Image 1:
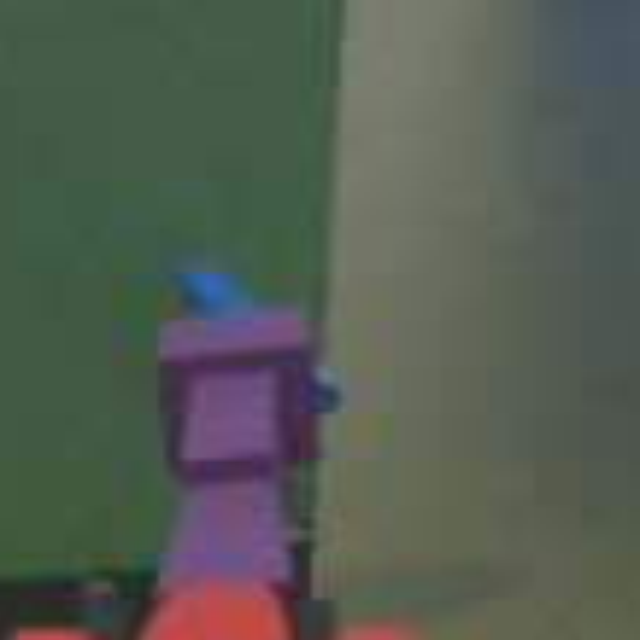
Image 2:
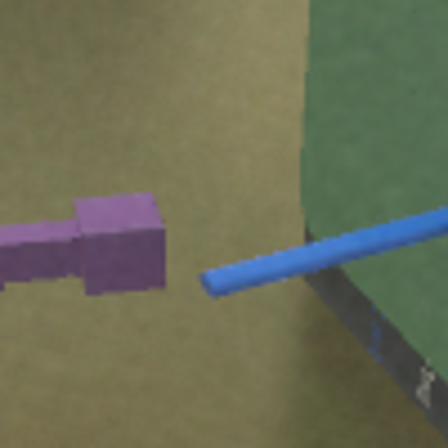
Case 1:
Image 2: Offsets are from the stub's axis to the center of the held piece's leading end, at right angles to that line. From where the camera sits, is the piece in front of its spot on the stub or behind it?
behind
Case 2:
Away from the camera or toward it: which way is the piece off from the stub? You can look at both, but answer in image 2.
away
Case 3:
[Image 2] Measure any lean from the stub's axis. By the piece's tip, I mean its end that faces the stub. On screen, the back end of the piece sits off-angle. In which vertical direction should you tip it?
Down
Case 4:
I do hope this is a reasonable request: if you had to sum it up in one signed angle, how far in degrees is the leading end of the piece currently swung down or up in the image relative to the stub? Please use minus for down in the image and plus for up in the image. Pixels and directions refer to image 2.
-9°
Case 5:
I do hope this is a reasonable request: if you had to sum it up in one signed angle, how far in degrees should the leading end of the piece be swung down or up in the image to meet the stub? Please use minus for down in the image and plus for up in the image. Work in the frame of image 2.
+9°
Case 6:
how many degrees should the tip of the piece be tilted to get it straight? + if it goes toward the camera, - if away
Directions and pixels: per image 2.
-13°
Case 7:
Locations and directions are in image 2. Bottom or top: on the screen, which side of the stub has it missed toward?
top
